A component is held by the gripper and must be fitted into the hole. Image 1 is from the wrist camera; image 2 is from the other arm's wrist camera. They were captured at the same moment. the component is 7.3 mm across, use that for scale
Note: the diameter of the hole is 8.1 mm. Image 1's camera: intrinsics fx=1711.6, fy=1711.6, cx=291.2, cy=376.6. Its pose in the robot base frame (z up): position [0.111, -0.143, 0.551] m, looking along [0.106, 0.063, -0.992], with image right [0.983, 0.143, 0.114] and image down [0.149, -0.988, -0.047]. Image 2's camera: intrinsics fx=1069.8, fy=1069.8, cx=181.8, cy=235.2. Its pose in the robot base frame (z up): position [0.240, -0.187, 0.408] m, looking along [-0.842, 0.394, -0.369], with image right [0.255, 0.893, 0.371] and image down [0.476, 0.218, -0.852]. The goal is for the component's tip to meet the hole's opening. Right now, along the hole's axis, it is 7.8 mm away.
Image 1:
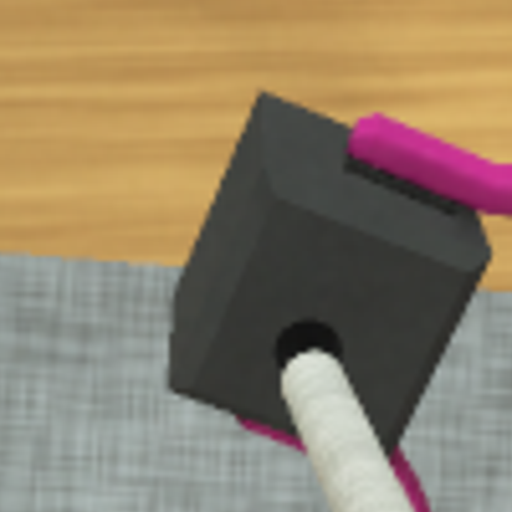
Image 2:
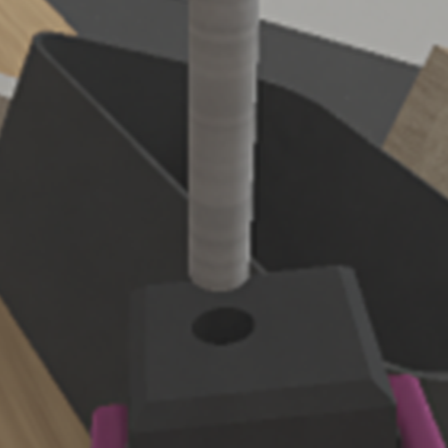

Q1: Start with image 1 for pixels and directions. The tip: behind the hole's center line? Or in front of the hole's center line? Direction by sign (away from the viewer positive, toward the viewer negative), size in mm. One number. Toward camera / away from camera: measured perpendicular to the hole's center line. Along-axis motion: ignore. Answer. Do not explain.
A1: 0.0

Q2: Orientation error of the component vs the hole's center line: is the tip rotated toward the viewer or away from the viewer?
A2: away

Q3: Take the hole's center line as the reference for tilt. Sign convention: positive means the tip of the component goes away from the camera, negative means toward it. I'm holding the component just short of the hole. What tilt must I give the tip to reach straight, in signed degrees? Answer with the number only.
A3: -2

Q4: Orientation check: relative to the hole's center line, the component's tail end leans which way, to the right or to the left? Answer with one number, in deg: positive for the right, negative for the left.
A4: +8

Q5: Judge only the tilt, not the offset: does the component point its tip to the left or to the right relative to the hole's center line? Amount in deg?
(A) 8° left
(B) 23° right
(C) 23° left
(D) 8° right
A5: A
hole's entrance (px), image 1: [308, 351]
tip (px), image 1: [311, 379]
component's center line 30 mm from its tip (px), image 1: [366, 498]
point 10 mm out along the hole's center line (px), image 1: [311, 388]
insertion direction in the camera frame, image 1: [-0.03, -0.43, 0.90]
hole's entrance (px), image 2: [223, 325]
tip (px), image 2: [218, 274]
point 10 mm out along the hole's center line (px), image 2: [216, 259]
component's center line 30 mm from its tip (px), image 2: [222, 53]
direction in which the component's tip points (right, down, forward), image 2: [0.01, 0.80, 0.60]
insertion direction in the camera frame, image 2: [0.10, 0.85, 0.51]
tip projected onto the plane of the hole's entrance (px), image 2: [223, 325]
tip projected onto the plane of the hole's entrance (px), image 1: [308, 351]
